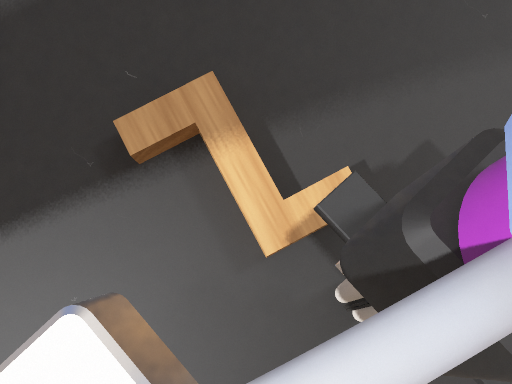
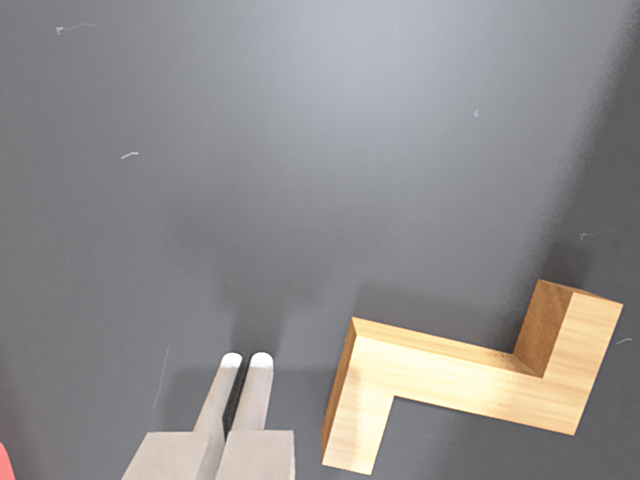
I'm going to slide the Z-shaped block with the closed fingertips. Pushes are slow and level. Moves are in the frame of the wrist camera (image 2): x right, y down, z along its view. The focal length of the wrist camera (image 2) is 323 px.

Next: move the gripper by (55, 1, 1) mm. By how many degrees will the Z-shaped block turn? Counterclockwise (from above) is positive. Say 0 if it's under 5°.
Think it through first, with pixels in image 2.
The push goes from (248, 365) to (381, 368).
In image 2, it goes mostly right.
The center of mass is at (457, 373). Projected to the push's height, it's at (454, 369).
The push's line passes through the center of mass.
Pushing right, through the center of mass, slides it with almost no turn.
Answer: 0
